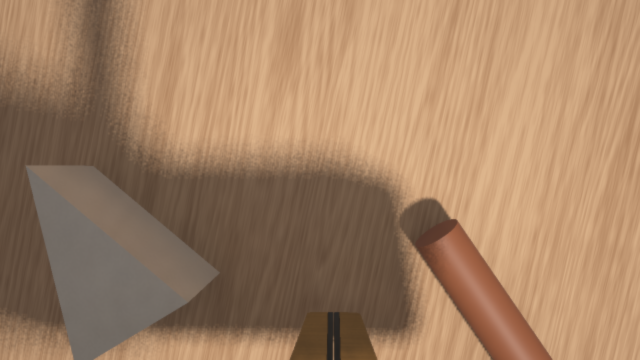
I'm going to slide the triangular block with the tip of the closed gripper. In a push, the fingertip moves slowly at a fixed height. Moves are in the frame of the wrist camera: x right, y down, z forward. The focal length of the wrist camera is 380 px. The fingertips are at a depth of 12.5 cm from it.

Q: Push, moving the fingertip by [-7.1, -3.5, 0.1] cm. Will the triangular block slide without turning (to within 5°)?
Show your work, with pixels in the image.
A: The push goes from [333, 315] to [119, 208].
In the image, it goes mostly left.
The center of mass is at [125, 265]. Projected to the push's height, it's at [132, 262].
The push's line passes above the center of mass.
Pushing left, above the center of mass, turns it counterclockwise.
Answer: No.
